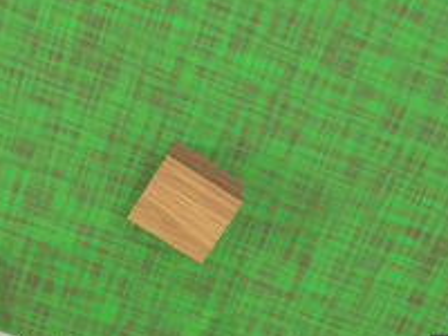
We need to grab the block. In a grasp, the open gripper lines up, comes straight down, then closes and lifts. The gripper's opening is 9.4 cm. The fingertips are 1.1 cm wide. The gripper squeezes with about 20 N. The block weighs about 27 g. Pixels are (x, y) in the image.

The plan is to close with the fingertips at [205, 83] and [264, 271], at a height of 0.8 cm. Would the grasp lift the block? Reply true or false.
false
